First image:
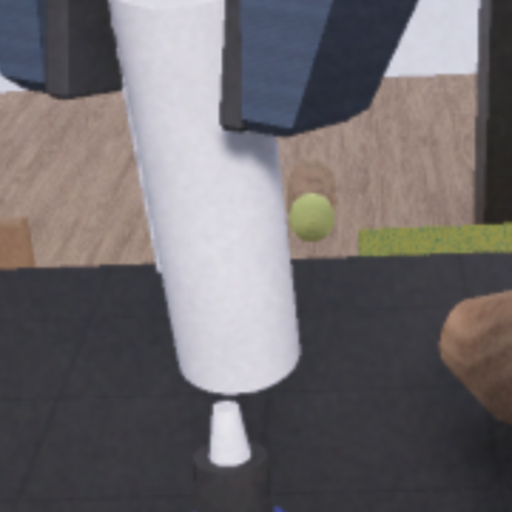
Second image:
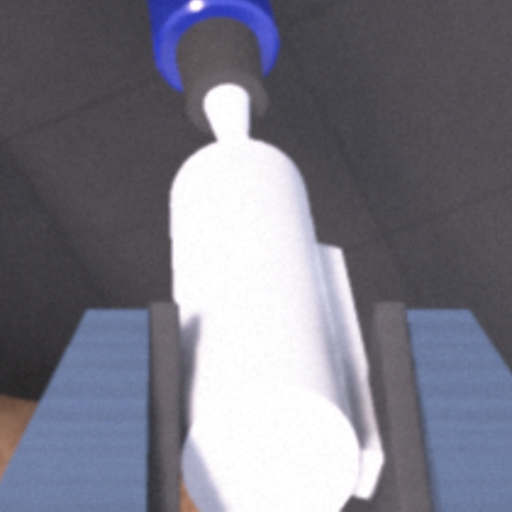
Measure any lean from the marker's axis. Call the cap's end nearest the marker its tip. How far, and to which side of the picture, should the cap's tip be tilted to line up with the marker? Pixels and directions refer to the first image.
3.3° to the left

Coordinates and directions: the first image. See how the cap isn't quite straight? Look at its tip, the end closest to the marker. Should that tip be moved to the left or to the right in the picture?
Left

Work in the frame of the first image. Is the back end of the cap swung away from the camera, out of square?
No

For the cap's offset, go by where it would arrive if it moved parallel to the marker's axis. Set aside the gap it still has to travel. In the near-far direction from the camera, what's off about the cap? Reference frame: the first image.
It's too far from the camera.

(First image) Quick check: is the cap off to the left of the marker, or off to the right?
It's off to the right.

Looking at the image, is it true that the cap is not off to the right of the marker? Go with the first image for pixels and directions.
No

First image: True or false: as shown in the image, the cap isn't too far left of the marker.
True
